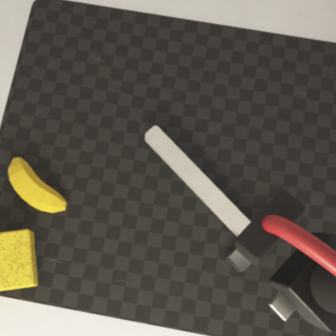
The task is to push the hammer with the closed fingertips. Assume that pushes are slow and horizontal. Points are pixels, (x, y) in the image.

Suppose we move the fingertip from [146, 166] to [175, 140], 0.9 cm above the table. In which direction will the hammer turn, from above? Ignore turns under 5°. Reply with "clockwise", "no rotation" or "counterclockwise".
clockwise
